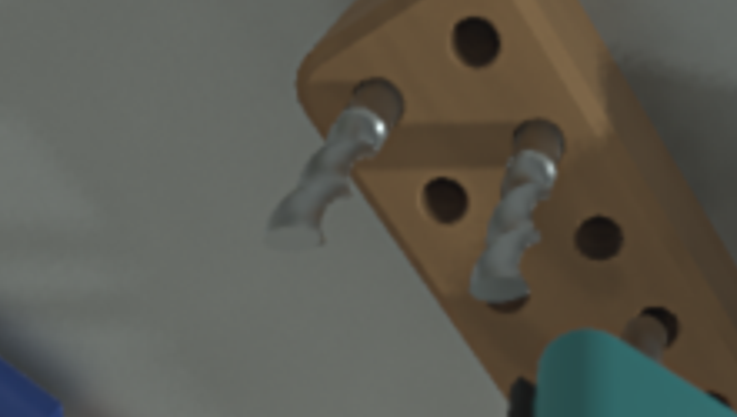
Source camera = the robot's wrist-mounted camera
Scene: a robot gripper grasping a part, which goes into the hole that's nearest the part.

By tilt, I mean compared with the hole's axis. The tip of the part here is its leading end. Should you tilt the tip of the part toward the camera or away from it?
toward

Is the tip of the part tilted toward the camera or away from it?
away

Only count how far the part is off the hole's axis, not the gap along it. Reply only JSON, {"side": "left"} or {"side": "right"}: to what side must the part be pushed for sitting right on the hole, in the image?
{"side": "right"}

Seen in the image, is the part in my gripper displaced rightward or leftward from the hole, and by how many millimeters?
Leftward, 1 mm

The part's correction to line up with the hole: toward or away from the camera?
Away

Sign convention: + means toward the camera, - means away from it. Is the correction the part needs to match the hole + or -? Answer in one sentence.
The correction is -.
